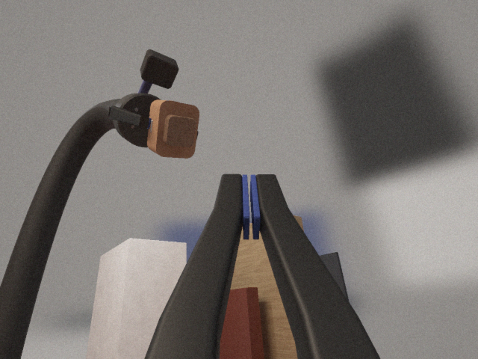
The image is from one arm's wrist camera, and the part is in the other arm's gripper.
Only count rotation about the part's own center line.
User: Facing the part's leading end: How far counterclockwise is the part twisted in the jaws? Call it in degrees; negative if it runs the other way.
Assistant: 7
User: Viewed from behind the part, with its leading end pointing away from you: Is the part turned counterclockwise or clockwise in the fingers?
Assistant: Clockwise
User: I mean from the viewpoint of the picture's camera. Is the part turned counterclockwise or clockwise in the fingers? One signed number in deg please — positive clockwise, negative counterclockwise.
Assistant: -7
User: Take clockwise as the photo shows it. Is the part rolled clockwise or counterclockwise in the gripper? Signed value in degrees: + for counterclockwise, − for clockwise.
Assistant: 7
